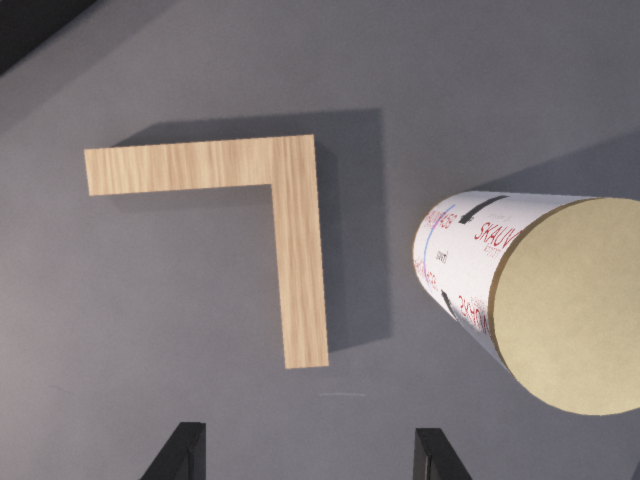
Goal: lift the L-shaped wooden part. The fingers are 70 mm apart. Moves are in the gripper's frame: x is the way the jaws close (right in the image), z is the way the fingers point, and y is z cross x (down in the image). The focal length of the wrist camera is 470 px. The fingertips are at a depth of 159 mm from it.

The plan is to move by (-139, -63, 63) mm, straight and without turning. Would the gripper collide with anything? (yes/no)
no

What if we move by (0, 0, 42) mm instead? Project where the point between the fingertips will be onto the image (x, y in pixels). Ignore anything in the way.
(311, 396)

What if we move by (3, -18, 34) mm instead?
(321, 362)

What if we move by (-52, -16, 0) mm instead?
(156, 404)
